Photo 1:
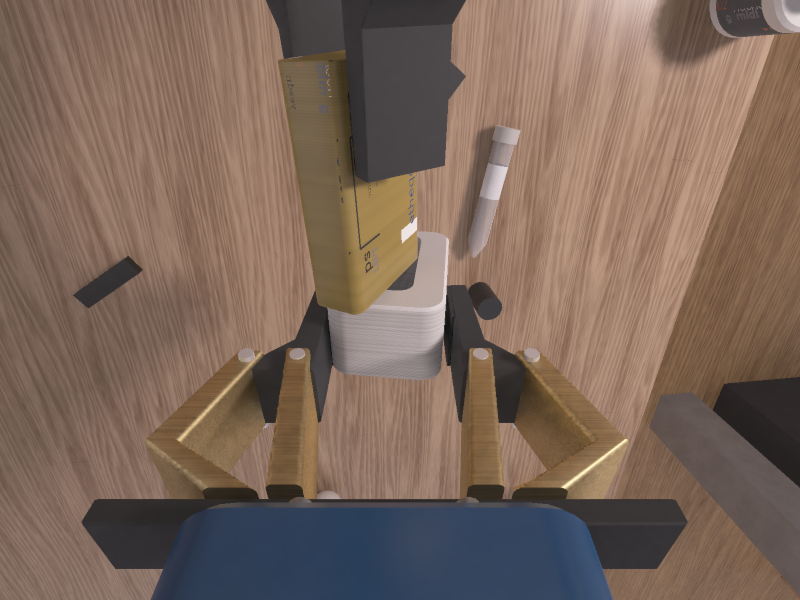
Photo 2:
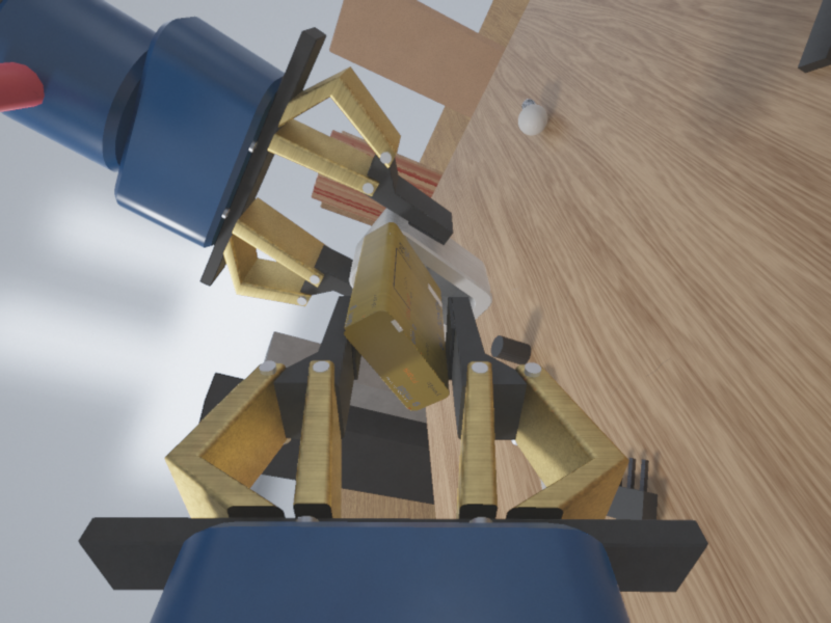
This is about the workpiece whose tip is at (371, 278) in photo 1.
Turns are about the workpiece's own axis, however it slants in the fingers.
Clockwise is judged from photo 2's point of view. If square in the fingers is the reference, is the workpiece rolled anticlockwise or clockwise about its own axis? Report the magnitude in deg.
32° anticlockwise
